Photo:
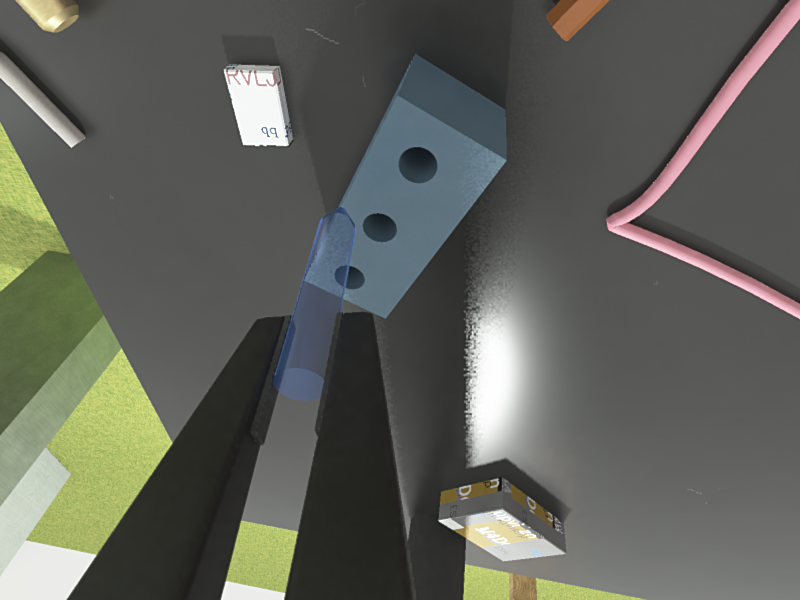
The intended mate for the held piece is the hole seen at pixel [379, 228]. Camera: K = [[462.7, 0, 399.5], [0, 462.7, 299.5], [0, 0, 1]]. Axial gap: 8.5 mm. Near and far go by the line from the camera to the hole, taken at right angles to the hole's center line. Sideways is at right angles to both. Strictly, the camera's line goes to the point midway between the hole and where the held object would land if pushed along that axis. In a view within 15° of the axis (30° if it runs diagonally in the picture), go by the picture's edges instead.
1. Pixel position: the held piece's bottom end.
[341, 210]
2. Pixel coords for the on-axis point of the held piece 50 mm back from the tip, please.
[311, 336]
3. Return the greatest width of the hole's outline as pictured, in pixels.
35 px
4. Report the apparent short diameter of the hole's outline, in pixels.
28 px
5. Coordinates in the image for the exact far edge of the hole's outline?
[374, 240]
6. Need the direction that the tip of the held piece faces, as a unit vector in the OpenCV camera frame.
[0.03, -0.67, 0.74]
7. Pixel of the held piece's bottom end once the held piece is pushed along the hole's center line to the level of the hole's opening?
[348, 195]
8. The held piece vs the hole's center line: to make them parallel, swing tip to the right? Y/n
yes
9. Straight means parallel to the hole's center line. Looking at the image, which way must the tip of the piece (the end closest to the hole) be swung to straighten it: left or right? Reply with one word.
right
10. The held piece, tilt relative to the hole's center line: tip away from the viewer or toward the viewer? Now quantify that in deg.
away, 3.7°
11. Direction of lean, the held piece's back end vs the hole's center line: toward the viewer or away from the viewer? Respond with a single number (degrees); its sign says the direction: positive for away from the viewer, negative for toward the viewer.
-3.7
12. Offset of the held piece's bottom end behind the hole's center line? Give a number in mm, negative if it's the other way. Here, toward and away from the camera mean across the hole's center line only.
-7
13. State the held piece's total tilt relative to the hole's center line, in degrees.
7.0°
